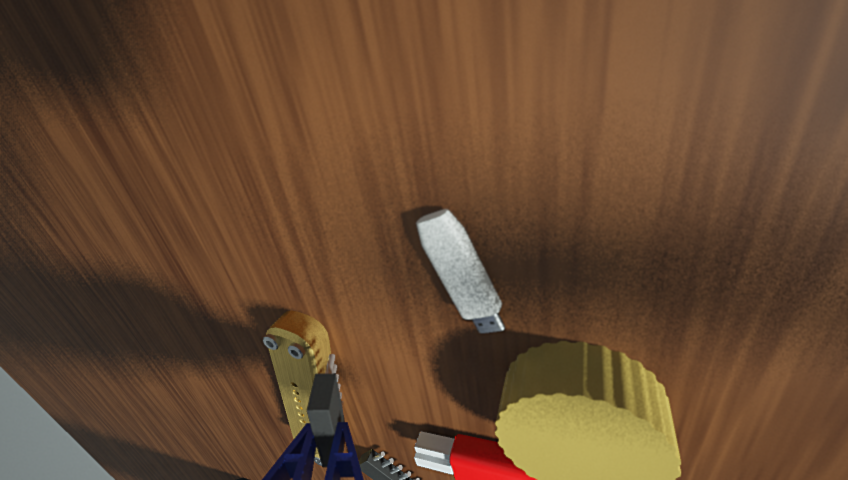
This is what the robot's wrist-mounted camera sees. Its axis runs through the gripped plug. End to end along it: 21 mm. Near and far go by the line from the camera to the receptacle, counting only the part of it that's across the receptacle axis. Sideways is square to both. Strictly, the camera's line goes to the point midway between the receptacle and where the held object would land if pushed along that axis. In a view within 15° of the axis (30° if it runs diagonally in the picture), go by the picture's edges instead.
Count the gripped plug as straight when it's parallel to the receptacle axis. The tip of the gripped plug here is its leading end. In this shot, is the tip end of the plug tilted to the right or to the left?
It's tilted to the left.
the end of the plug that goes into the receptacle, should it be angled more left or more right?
right
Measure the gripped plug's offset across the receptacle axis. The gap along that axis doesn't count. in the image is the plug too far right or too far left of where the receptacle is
too far right
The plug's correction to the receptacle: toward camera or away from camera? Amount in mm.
Away from camera, 41 mm.
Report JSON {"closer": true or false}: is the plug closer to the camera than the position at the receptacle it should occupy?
{"closer": true}
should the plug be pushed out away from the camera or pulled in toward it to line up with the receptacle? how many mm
pushed out away from the camera, 41 mm
